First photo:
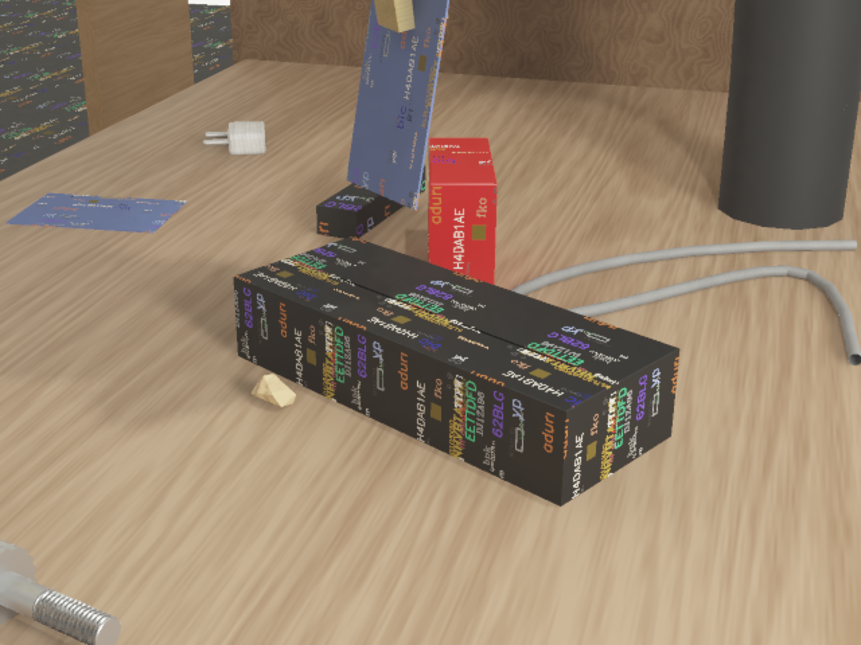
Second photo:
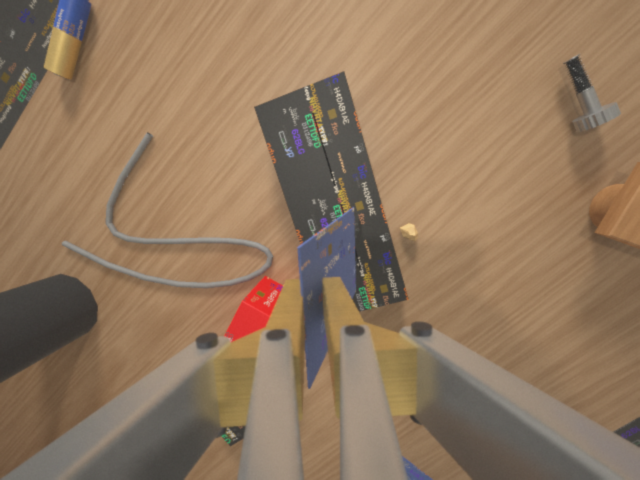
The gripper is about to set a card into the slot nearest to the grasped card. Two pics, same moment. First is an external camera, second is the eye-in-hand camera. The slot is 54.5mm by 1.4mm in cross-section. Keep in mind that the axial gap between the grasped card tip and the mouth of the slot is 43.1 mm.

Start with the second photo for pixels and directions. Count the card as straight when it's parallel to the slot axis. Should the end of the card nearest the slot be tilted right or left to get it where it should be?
left
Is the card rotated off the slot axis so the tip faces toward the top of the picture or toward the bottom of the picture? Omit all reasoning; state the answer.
Up
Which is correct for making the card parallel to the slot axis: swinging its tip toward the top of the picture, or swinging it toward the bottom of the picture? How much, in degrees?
3° down
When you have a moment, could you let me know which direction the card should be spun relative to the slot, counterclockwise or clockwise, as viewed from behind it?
Counterclockwise
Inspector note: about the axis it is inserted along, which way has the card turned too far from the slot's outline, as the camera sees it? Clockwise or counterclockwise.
clockwise
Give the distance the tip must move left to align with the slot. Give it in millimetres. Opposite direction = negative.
2
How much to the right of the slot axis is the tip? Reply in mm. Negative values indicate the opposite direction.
2
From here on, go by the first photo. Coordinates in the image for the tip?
(379, 194)
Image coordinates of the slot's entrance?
(384, 295)
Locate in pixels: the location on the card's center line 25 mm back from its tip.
(389, 131)
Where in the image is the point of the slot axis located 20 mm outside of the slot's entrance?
(384, 248)
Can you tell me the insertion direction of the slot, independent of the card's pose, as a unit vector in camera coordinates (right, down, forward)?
[-0.01, 0.92, 0.40]
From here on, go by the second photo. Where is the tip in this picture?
(354, 250)
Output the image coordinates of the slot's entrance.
(351, 237)
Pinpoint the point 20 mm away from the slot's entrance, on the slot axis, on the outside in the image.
(351, 243)
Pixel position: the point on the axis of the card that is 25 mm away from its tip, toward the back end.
(345, 264)
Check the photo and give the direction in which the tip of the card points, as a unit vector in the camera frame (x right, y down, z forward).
[0.31, -0.25, 0.92]
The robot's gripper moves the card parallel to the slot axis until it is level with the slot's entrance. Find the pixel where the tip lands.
(354, 237)
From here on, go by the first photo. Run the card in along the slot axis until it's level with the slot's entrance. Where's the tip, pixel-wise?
(380, 296)
